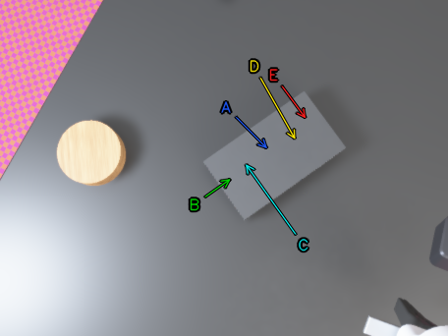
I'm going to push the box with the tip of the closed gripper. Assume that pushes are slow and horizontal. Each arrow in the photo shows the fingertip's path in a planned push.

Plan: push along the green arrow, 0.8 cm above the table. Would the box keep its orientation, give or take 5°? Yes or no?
Yes
